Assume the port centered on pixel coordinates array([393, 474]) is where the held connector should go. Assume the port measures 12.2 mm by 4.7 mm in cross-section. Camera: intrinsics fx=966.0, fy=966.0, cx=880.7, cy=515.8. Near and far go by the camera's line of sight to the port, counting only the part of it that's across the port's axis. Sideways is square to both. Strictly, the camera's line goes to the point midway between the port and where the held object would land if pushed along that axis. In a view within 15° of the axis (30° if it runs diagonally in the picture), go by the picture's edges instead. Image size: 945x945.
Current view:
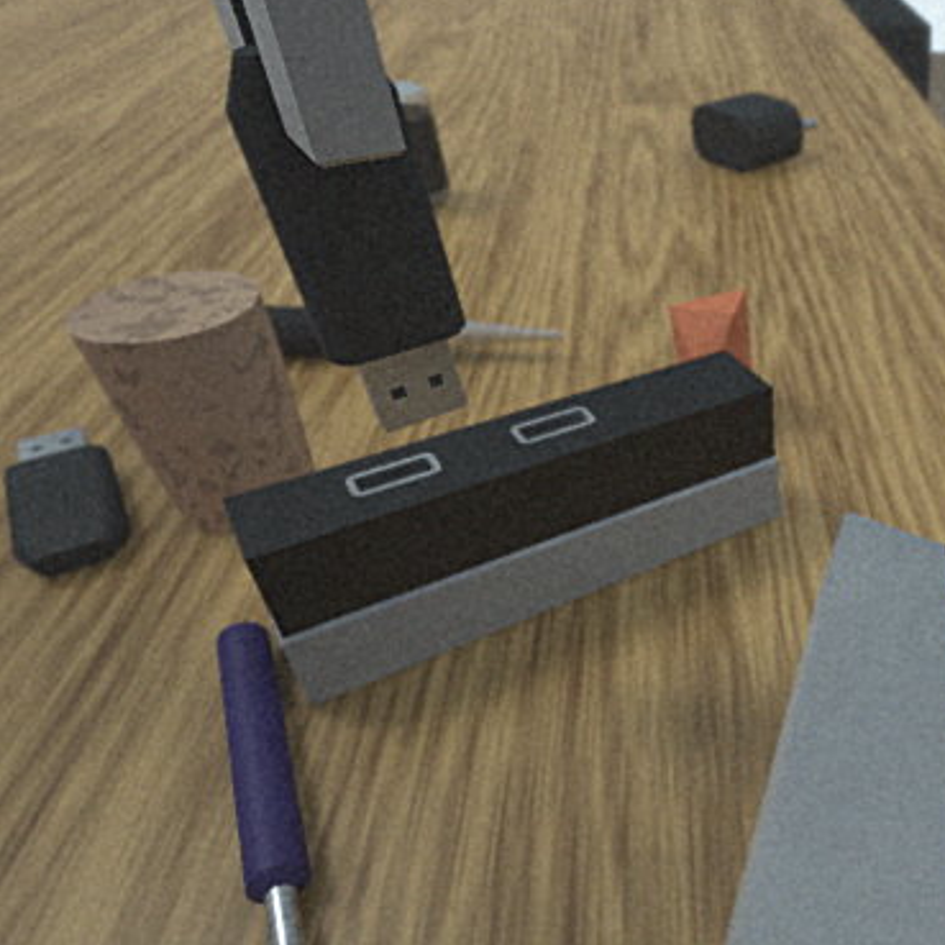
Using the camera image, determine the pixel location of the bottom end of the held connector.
[423, 413]
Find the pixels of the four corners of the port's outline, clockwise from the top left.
[351, 479], [426, 456], [435, 469], [359, 493]
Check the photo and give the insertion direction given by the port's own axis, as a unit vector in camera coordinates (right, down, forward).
[-0.03, 0.79, 0.61]
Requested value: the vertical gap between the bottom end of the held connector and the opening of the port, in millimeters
19.7
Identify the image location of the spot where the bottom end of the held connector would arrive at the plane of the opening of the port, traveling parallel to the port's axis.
[455, 517]
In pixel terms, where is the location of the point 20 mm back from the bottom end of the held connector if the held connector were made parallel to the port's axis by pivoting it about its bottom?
[386, 287]
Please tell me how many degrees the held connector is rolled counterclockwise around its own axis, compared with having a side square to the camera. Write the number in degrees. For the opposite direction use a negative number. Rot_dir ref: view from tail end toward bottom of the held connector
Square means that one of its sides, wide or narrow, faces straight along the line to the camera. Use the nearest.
9
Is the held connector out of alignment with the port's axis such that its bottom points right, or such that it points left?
right
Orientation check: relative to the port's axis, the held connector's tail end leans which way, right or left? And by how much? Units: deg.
2° left
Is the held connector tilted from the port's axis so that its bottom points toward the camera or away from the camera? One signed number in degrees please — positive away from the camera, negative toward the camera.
0
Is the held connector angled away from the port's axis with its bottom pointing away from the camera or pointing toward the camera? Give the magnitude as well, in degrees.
0°
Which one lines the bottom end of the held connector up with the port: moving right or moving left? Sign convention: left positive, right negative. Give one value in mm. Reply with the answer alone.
6.8
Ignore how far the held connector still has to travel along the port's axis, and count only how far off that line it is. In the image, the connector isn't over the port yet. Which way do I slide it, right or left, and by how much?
Left, 6.8 mm
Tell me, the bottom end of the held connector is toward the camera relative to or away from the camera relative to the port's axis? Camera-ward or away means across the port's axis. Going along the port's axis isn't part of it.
toward
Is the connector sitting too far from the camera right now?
No
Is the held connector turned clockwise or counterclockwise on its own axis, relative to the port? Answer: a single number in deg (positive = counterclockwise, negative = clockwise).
2
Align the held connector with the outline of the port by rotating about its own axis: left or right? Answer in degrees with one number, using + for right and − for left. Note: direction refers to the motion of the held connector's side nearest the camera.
-2
